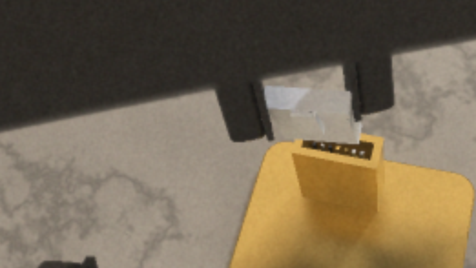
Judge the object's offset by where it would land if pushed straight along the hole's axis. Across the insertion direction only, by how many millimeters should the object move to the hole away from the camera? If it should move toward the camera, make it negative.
+3 mm
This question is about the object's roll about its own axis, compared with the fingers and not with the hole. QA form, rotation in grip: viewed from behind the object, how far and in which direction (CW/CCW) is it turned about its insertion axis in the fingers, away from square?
22.5° CW
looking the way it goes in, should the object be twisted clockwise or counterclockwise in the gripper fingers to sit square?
counterclockwise
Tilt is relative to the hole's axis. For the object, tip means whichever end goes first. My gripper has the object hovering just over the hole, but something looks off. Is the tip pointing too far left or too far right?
Too far right.
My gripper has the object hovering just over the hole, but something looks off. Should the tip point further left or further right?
Further left.
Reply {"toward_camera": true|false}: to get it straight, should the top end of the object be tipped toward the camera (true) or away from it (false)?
{"toward_camera": false}
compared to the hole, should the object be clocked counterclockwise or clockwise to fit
clockwise
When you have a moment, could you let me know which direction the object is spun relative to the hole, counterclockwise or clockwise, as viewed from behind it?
Counterclockwise
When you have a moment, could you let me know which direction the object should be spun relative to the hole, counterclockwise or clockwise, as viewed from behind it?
Clockwise
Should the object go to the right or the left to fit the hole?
It should go to the right.
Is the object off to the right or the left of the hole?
It's off to the left.
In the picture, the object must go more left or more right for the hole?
More right
